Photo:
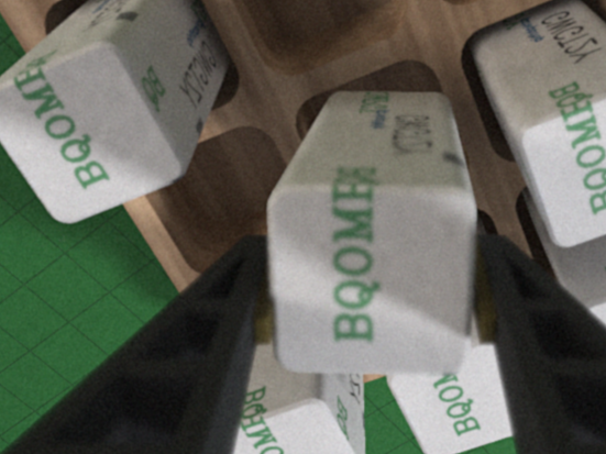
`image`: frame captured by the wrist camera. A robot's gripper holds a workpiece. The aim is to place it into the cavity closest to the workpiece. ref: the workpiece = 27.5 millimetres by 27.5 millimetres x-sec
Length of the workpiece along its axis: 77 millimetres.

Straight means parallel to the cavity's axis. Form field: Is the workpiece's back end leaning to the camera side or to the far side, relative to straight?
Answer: The back end leans 11° to the camera side.

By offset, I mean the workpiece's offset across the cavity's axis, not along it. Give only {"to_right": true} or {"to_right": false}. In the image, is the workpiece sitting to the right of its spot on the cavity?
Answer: {"to_right": true}

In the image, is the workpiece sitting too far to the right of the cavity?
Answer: Yes

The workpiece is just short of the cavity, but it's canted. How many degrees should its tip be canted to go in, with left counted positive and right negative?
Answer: +3°

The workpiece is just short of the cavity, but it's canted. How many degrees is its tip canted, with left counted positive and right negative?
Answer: -3°

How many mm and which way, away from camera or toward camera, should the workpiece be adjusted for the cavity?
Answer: 3.1 mm away from the camera.

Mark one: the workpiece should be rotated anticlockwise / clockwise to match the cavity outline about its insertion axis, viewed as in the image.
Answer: anticlockwise
